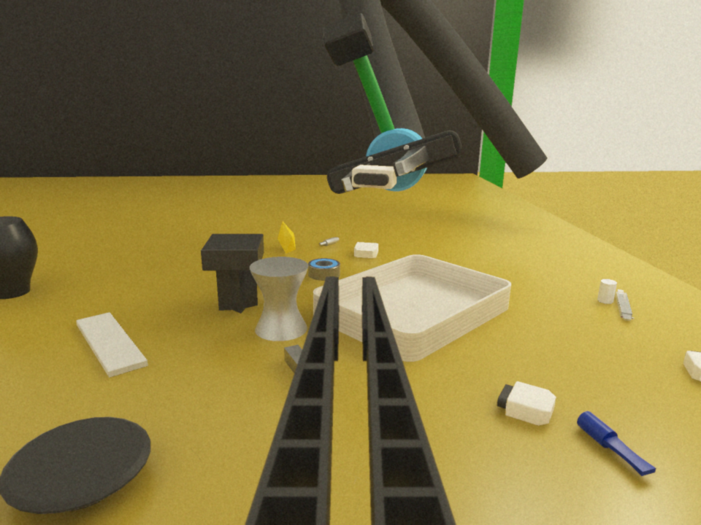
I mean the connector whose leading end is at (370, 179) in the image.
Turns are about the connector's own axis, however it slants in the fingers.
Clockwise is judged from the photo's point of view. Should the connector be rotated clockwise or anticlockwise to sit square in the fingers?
anticlockwise
